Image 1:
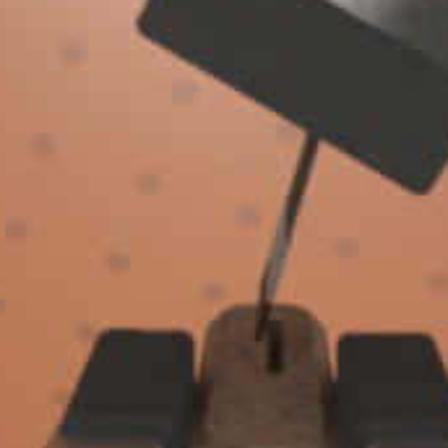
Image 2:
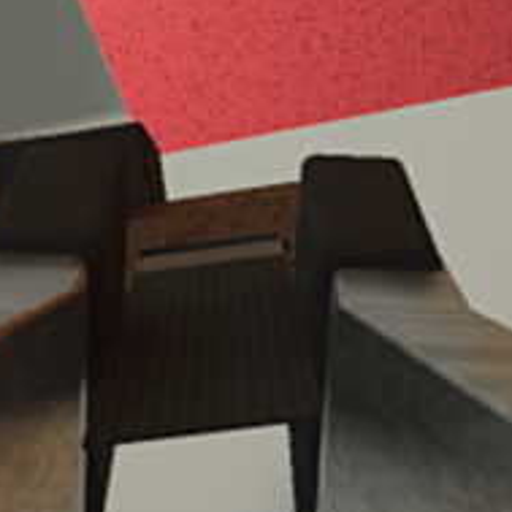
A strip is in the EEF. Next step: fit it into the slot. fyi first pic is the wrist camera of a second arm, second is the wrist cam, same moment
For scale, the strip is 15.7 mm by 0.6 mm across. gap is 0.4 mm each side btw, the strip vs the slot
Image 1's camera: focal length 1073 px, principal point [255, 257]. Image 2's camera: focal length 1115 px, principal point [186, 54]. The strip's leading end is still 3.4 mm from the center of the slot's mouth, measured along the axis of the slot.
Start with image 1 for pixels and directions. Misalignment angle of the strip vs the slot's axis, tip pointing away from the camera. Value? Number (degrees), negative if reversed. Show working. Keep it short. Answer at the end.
If it were straight, the strip would be seen about 72° from end-on
It's seen about 70° from end-on
Its rear end leans 72 - 70 = 2° towards the camera, so its tip points away from the camera
Answer: +2

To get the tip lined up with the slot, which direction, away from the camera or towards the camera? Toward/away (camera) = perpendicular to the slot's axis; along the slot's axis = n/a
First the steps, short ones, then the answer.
Tip at [260, 312], slot at [275, 343]
Gap along the axis ≈ 3.4 mm
Pushed straight in, it lands at [259, 345]
Its miss has a component of 2.5 px towards the camera
Scale that way ≈ 3.38 px/mm
Offset = 2.5 / 3.38 = 0.7 mm
Answer: away

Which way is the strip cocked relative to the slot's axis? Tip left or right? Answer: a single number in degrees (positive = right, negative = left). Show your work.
Tip at [260, 312]
10 mm back along its center line: [288, 217]
If it were straight, that would be at [261, 211]
The difference has a component of 27.5 px right
At about 10.55 px/mm, that's 27.5 / 10.55 = 2.6 mm
Its rear end leans asin(2.6 / 10) = 15° that way, so its tip points left
Answer: -15

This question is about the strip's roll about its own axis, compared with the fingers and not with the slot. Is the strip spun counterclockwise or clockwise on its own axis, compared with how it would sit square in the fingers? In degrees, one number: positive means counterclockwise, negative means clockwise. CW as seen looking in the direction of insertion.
+10

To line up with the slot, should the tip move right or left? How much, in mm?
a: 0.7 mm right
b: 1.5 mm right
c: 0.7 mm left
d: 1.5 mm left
b
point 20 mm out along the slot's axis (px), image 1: [278, 141]
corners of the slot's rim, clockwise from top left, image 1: [268, 317], [281, 317], [283, 373], [268, 373]
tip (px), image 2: [210, 243]
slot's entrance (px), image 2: [218, 257]
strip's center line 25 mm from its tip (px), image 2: [207, 307]
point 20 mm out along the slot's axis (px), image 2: [220, 251]
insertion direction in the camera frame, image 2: [0.02, 0.21, 0.98]
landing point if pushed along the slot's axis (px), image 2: [210, 245]
